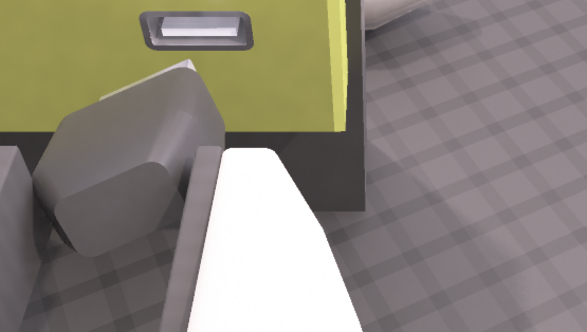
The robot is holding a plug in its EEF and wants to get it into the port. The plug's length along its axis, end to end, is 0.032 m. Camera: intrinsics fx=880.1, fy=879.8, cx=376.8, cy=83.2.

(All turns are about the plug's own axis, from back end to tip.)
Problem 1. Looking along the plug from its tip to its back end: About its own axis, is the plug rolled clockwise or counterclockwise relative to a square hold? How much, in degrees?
clockwise, 22 deg

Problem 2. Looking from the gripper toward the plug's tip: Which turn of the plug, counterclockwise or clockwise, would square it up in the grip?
clockwise

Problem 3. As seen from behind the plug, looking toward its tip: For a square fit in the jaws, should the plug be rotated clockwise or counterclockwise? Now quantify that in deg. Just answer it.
clockwise, 22 deg

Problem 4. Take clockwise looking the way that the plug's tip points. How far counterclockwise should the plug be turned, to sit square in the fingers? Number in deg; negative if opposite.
-22
